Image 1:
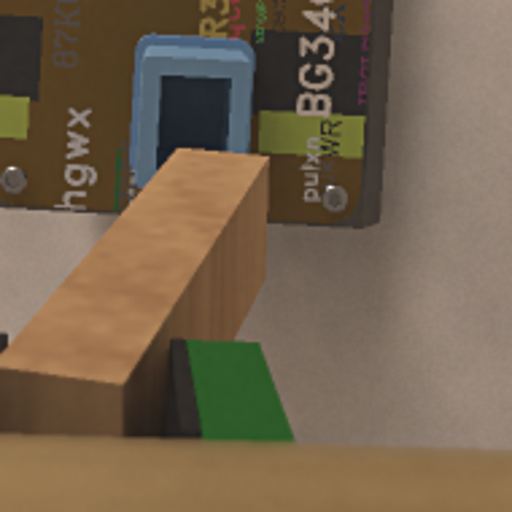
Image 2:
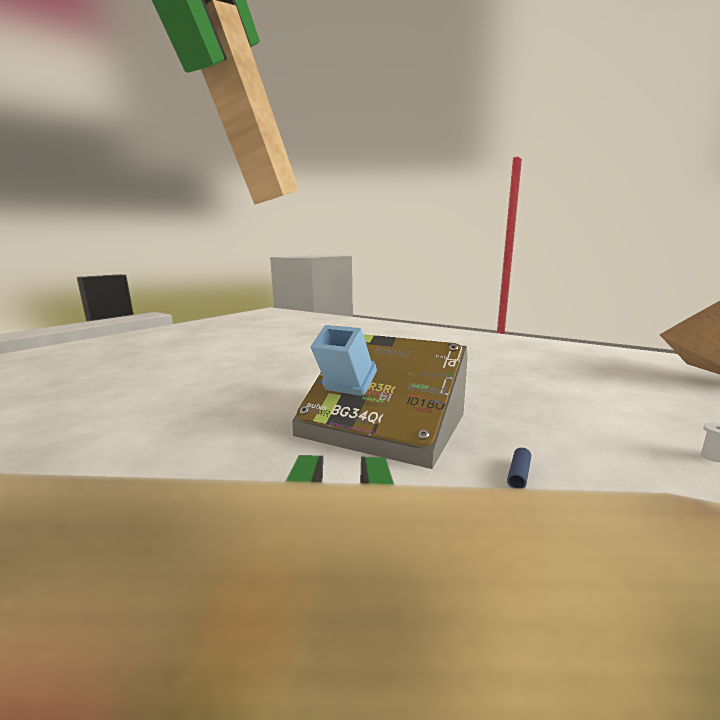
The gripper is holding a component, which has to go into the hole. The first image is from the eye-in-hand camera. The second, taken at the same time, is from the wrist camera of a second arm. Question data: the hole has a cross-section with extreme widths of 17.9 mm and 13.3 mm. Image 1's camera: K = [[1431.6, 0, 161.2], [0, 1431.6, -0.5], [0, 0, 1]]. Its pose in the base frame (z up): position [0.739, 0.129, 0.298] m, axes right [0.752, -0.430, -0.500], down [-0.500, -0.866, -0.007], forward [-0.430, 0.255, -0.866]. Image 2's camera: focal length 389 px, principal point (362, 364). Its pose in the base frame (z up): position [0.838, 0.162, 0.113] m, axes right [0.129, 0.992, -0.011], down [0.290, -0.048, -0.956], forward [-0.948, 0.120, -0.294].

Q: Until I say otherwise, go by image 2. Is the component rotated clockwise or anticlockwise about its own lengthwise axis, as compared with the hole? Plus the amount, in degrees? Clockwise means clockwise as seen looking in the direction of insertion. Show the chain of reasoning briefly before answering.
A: Across its tip, its midline runs from (262, 202) to (291, 192)
Matched to the hole, that would run from (263, 202) to (291, 192)
So it's rolled about 1° anticlockwise
Answer: Anticlockwise, 1°
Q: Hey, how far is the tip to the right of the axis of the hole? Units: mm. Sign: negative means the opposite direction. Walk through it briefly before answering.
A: Tip at (276, 197), hole at (335, 337)
Gap along the axis ≈ 83.6 mm
Pushed straight in, it lands at (330, 340)
Its miss has a component of 5.8 px to the left
Scale that way ≈ 1.72 px/mm
Offset = 5.8 / 1.72 = 3.4 mm
Answer: -3.4
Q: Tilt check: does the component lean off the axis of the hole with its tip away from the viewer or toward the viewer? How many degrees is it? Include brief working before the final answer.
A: If it were straight, the component would be seen about 73° from end-on
It's seen about 91° from end-on
Its rear end leans 91 - 73 = 18° away from the viewer, so its tip points toward the viewer
Answer: Toward, 18°
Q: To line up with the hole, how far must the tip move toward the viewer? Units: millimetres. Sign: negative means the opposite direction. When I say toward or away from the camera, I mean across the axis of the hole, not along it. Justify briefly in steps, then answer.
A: Tip at (276, 197), hole at (335, 337)
Gap along the axis ≈ 83.6 mm
Pushed straight in, it lands at (330, 340)
Its miss has a component of 0.9 px toward the viewer
Scale that way ≈ 1.06 px/mm
Offset = 0.9 / 1.06 = 0.8 mm
Answer: -0.8
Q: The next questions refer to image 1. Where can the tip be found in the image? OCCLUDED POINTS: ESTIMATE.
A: (221, 213)
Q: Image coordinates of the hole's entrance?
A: (193, 124)
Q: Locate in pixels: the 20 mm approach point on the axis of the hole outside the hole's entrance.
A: (194, 137)
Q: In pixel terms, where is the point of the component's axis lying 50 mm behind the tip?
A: (105, 389)
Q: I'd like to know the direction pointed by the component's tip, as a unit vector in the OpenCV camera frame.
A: [0.26, -0.20, 0.94]
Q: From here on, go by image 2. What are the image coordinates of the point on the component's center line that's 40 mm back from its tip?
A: (237, 91)
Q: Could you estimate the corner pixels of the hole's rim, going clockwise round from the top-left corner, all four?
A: (327, 328), (353, 331), (344, 346), (317, 343)
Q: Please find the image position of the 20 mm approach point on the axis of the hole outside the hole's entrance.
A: (325, 310)
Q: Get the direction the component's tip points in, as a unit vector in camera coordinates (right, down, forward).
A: [0.29, 0.86, 0.42]
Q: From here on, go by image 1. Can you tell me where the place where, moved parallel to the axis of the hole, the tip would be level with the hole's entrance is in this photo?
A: (207, 136)
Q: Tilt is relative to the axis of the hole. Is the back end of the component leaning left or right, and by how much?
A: Left, 15°
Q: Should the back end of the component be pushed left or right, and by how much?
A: Right, 15°
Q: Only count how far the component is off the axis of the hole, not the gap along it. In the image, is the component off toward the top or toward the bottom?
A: Bottom
